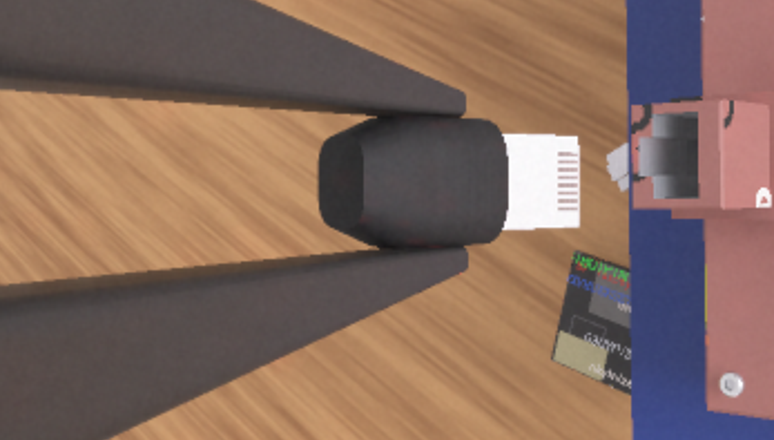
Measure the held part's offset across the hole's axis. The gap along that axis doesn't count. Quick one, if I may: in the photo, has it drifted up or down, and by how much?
Down, 4 mm
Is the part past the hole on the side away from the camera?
Yes
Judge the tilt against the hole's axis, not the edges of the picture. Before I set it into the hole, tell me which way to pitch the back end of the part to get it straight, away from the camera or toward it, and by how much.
Toward the camera by 12°
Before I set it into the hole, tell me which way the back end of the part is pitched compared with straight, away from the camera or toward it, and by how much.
Away from the camera by 12°
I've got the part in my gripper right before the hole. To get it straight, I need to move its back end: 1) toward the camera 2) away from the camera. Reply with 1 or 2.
1
